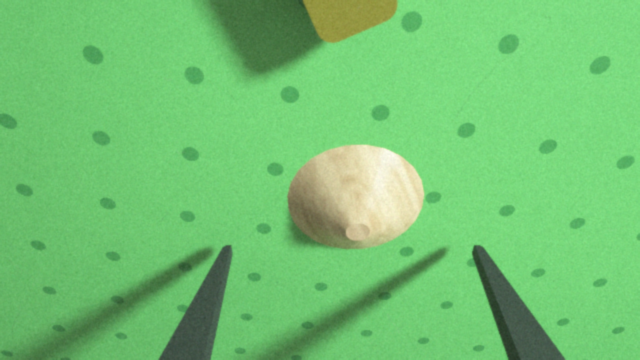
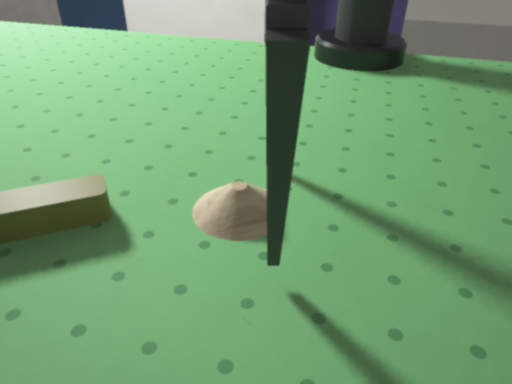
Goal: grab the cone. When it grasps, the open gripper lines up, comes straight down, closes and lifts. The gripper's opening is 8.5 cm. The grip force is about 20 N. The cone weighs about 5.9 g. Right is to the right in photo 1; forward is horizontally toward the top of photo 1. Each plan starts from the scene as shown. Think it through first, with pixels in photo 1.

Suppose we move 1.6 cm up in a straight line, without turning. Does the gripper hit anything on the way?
Path of the gripper's tip: (352, 248) to (354, 284)
Height above the table: 0.7 cm to 2.2 cm
Nothing is in the way.
Answer: No.

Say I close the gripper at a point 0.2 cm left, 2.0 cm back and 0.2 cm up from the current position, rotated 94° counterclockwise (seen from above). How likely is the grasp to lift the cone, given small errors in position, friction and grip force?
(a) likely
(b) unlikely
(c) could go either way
Open fingertips: (338, 205) and (349, 352)
Their height above the table: 0.9 cm
Way in: a finger hits the cone at (345, 210).
Answer: b
